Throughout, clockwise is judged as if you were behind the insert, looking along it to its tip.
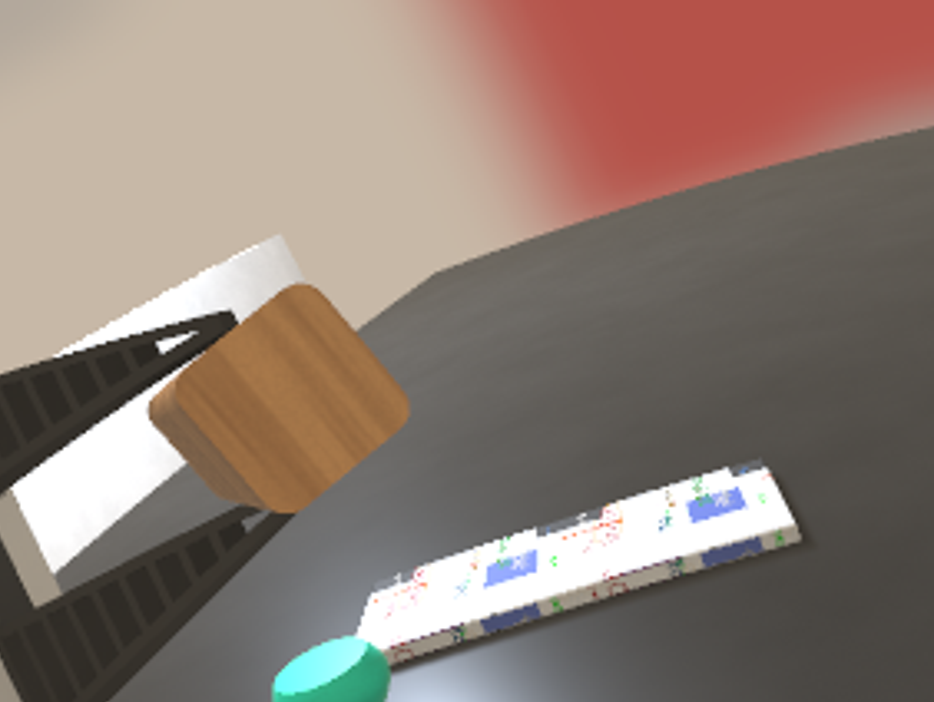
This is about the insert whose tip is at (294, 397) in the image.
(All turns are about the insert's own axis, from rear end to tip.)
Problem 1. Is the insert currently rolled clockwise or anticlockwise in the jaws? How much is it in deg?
17 degrees clockwise
